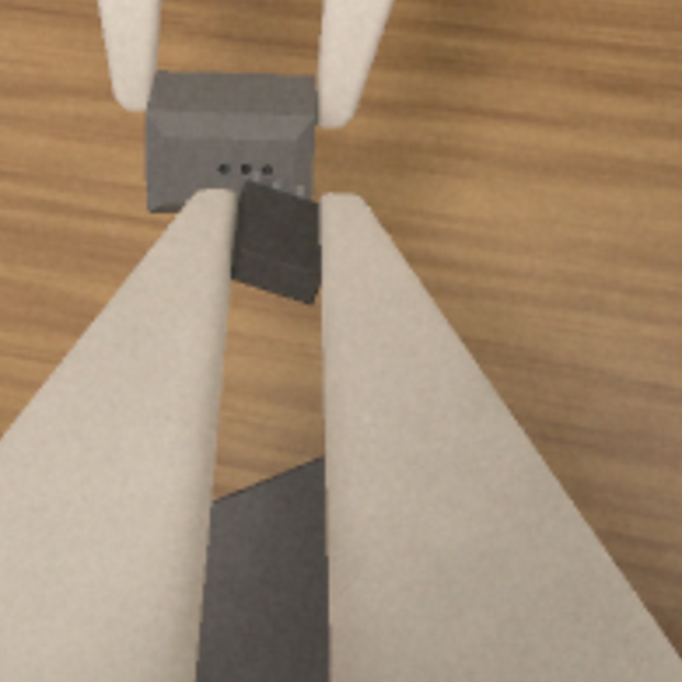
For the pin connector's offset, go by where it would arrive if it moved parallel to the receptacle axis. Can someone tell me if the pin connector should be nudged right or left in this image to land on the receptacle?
It should be nudged left.
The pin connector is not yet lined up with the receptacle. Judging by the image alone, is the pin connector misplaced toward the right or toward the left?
Toward the right
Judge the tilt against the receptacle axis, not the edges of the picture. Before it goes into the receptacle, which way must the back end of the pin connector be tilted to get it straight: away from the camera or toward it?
The back end must be tilted 5° away from the camera.
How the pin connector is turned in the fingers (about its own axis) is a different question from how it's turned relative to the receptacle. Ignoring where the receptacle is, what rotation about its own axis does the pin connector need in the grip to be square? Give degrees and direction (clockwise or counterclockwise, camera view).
18° counterclockwise
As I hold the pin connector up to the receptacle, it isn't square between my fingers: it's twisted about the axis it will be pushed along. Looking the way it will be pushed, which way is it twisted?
Clockwise
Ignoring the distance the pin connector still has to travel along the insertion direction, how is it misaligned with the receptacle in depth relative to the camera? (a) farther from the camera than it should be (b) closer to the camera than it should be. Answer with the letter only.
a
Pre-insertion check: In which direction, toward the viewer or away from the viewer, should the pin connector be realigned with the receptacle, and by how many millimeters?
Toward the viewer, 1 mm
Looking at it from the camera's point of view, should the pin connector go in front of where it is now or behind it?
front
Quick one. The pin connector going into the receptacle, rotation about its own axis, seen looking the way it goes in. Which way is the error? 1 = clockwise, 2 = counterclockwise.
1
